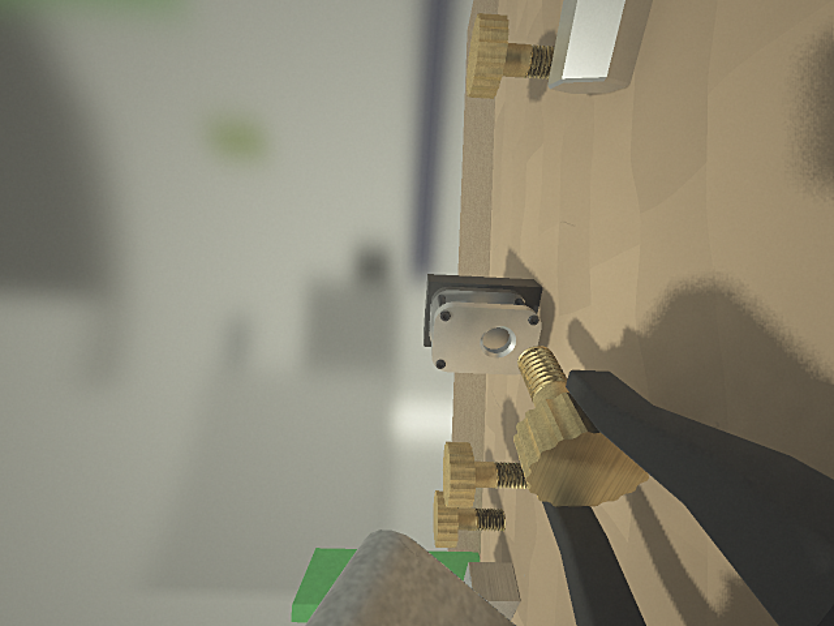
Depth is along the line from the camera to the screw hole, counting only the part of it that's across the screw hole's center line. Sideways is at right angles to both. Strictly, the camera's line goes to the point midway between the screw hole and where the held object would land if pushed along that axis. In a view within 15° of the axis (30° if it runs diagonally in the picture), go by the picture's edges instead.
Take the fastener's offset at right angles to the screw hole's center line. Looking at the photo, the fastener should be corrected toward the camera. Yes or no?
No
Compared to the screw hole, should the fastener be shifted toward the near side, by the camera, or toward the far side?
Toward the far side, 6.8 mm.
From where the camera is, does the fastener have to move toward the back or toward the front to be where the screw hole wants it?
back
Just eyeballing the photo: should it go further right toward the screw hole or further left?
It should go further left.
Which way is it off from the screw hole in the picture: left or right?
Right
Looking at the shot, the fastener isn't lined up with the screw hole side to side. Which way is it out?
Right
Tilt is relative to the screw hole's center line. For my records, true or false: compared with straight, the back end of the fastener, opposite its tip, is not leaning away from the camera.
False
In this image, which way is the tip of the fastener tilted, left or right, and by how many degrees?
Right, 4.4 degrees
